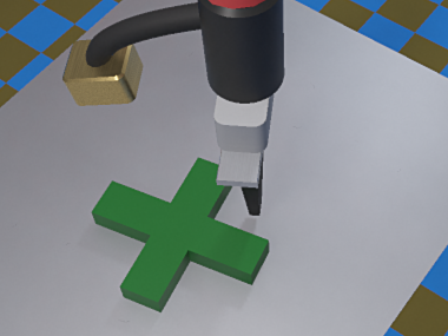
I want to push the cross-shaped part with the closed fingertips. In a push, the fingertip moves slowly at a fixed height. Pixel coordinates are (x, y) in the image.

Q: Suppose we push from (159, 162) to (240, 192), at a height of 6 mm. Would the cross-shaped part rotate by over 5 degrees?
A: Yes.

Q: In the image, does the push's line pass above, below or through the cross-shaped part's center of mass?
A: Above it

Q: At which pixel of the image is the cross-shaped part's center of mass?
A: (180, 231)
